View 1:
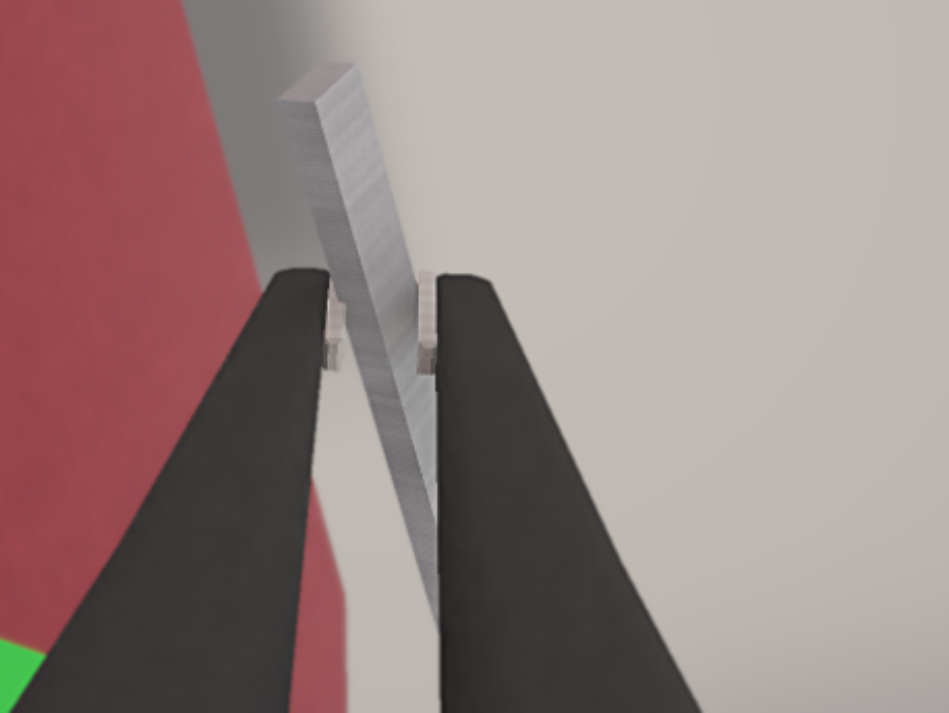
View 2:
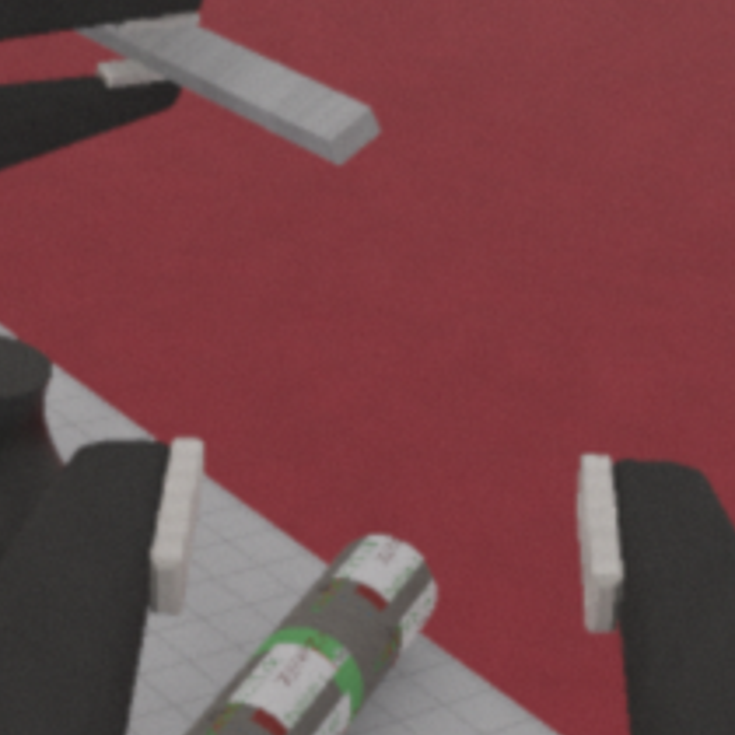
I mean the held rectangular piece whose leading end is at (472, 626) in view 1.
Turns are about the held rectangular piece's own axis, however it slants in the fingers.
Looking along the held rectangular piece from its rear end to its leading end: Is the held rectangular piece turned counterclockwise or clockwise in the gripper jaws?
Clockwise
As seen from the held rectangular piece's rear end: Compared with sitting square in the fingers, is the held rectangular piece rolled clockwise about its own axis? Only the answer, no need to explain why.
Yes
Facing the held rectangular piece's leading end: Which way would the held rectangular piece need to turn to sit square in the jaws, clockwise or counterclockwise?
Clockwise
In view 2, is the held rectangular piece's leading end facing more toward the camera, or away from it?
Toward
